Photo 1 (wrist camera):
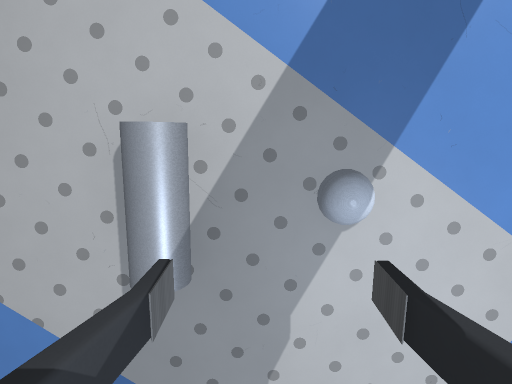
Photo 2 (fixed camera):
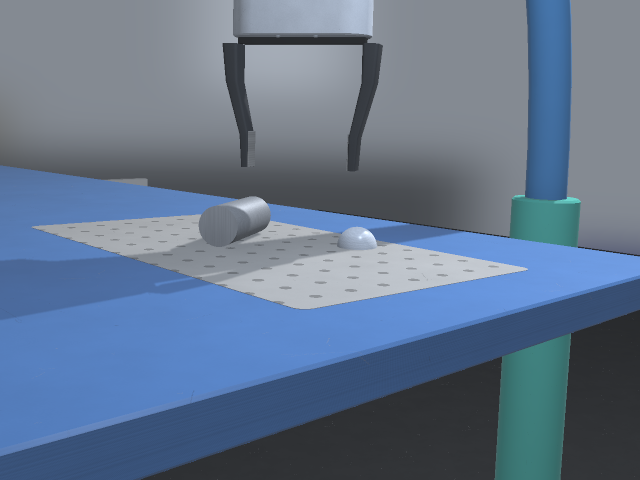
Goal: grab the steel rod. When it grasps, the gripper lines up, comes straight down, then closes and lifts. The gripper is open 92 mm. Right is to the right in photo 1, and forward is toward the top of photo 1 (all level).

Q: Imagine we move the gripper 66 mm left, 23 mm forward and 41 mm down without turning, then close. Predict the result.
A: It slips out of the fingers as they lift.

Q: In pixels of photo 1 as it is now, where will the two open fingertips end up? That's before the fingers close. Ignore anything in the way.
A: (73, 210) and (234, 211)

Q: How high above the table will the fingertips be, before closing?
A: 32 mm
